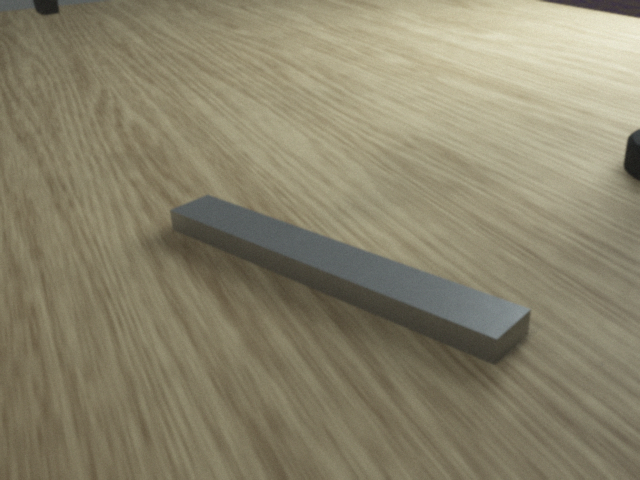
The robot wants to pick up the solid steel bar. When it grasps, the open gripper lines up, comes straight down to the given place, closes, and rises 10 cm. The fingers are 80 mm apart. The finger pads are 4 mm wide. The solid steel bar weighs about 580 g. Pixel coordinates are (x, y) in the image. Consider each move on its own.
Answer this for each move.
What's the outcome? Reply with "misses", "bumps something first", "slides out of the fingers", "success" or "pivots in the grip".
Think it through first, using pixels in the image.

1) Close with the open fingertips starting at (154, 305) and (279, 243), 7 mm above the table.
Way in: a finger hits the solid steel bar at (284, 230).
Answer: bumps something first

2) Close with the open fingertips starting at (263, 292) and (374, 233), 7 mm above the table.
Way in: clear.
The fingers overlap it by 6 mm from their tips.
Width at the pads: 28 mm
Once gripped, the pads press on it head-on.
Weight: about 580 g
Center of mass: (323, 263), 2 mm horizontally from the middle of where it's gripped
The pads can hold that.
Answer: success

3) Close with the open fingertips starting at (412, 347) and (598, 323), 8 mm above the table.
Way in: clear.
The fingers overlap it by 5 mm from their tips.
They meet a corner or a slope.
That's too steep for friction to hold.
Answer: slides out of the fingers

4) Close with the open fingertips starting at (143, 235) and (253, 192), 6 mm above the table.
Way in: clear.
The fingers overlap it by 7 mm from their tips.
Width at the pads: 27 mm
Once gripped, the pads press on it head-on.
Weight: about 580 g
Center of mass: (323, 263), 100 mm horizontally from the middle of where it's gripped
That's more twist than the pads can resist.
Answer: pivots in the grip

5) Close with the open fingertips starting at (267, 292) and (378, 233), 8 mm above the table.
Way in: clear.
The fingers overlap it by 5 mm from their tips.
Width at the pads: 28 mm
Once gripped, the pads press on it head-on.
Weight: about 580 g
Center of mass: (323, 263), 2 mm horizontally from the middle of where it's gripped
The pads can hold that.
Answer: success

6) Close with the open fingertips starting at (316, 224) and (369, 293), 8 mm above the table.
Way in: a finger hits the solid steel bar at (374, 292).
Answer: bumps something first
